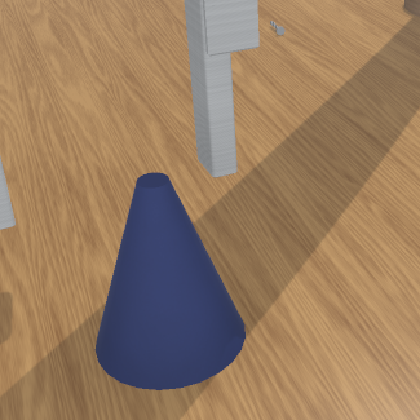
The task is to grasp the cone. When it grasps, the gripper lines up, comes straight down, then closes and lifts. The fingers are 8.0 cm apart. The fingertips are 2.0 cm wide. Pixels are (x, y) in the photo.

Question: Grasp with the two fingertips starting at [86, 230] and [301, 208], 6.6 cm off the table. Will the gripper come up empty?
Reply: Yes
